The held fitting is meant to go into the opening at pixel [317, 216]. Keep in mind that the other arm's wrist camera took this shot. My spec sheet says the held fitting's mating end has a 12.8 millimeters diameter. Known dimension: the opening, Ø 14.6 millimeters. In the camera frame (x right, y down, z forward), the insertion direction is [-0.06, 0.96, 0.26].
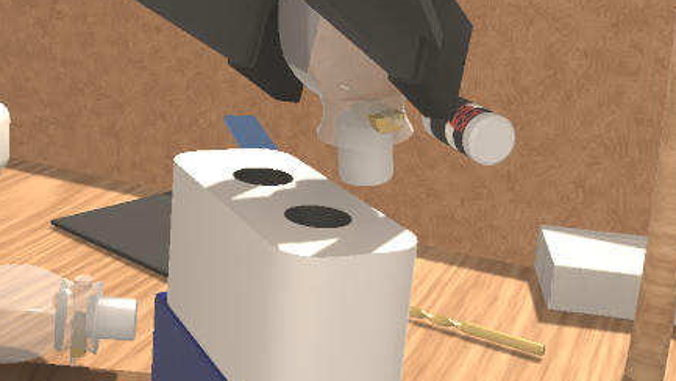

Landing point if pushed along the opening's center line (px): (365, 182)
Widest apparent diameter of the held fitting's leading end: 51 px
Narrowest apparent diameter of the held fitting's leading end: 20 px
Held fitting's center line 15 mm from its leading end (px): (364, 116)
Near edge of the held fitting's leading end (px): (365, 186)
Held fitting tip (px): (365, 175)
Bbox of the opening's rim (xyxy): [283, 205, 352, 228]
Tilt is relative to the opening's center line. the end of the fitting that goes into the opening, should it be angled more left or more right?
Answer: left
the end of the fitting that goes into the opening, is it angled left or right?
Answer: right
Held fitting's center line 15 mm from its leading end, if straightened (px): (372, 114)
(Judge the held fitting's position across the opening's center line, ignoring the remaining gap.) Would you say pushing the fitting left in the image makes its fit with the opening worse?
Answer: No
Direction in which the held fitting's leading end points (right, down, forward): [0.08, 0.93, 0.36]
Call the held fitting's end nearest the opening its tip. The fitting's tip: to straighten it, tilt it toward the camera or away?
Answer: Toward, by 7°.
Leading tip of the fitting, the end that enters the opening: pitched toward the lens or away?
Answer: Away
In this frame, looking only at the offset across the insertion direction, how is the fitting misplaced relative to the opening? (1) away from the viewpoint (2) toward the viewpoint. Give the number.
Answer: 1
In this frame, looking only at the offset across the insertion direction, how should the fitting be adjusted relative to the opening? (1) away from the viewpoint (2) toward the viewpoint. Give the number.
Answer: 2
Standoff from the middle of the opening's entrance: 1.6 mm
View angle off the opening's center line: 71 degrees
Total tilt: 10 degrees
